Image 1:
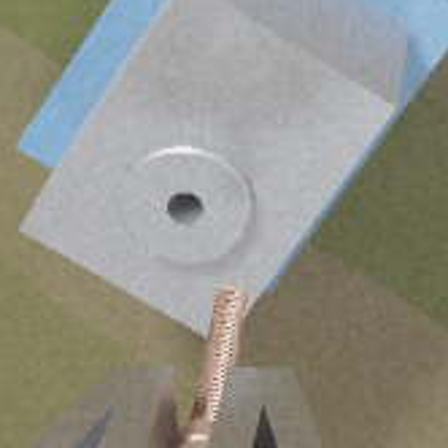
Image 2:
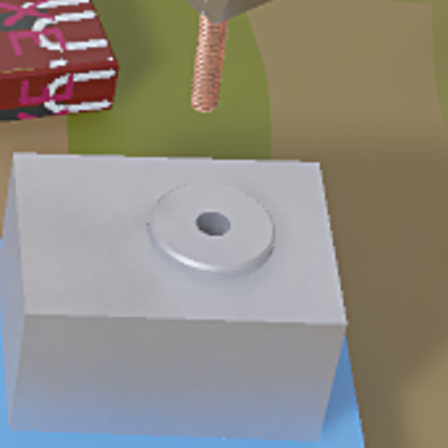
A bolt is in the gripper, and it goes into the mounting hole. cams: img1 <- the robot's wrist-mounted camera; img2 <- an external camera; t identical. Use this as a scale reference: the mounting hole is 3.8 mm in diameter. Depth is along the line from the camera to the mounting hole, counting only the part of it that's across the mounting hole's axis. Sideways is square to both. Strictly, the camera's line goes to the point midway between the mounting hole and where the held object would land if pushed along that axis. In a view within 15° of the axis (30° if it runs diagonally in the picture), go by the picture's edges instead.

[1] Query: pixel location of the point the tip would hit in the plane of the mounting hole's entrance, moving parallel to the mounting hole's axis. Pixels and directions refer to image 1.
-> (252, 229)

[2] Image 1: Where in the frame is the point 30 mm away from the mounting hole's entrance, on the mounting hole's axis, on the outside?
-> (106, 405)

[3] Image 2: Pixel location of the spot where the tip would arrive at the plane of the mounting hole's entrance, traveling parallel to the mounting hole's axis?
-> (190, 178)

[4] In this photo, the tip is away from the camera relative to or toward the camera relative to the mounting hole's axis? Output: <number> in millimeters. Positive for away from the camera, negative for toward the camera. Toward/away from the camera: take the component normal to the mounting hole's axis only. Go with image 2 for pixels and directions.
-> 6.4

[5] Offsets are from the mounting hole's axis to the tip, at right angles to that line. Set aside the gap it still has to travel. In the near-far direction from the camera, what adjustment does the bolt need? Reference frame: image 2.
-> Move it nearer the camera.

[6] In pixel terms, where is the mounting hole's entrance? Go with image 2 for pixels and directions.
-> (213, 223)

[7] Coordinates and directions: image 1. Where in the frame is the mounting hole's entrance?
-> (185, 208)

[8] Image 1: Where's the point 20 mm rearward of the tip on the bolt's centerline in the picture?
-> (203, 443)

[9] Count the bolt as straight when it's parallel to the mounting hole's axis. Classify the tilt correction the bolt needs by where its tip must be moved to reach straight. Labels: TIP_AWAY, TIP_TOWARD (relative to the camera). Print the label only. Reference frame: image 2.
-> TIP_AWAY

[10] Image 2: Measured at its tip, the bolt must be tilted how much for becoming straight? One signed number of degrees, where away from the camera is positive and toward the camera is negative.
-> +3°

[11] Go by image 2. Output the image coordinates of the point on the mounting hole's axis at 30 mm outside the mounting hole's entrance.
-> (252, 22)

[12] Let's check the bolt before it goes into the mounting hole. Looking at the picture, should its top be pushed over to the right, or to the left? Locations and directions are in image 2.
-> Right

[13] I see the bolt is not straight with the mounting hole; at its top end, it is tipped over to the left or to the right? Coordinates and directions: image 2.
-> It is tipped to the left.

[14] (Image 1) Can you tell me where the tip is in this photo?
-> (231, 297)

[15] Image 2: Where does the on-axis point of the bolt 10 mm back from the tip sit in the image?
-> (212, 32)

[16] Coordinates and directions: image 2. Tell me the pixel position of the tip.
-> (204, 104)

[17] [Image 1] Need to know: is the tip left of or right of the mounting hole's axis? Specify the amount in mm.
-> Right, 7.2 mm

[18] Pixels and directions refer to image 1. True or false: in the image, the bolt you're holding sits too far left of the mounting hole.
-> False
